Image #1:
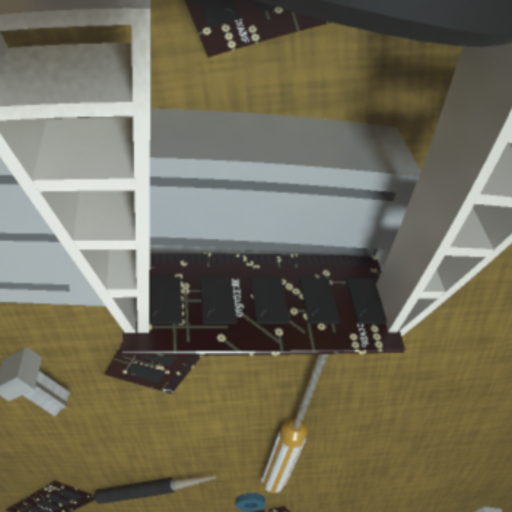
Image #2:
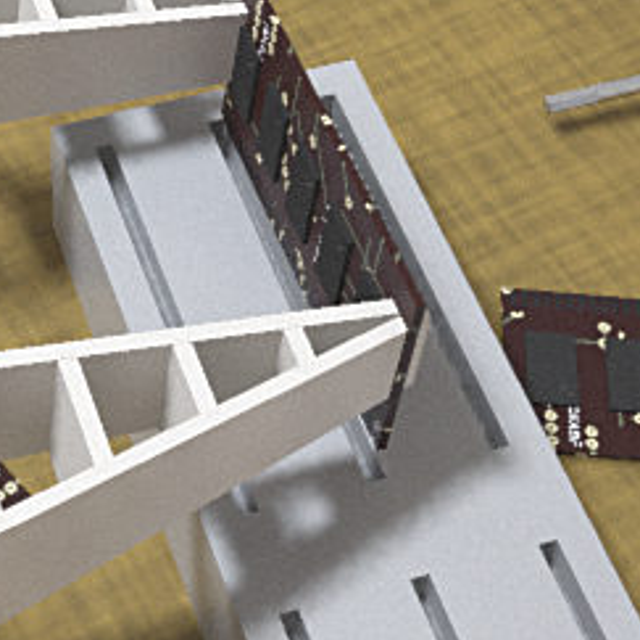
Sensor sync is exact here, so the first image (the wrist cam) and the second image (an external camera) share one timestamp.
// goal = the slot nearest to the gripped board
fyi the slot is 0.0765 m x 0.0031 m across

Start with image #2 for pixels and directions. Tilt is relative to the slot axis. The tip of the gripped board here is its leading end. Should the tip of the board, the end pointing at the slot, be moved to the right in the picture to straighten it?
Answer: Yes
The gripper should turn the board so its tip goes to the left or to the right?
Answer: So the tip goes to the right.
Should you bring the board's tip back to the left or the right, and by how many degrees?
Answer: The right, 3.3°
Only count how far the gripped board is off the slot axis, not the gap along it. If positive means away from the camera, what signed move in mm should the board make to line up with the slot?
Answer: -1 mm
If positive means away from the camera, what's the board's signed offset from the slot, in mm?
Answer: +1 mm
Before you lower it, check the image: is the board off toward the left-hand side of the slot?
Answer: No
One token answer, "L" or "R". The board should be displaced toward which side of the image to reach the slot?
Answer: L
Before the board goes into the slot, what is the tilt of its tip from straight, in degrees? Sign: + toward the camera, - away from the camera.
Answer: +6.0°
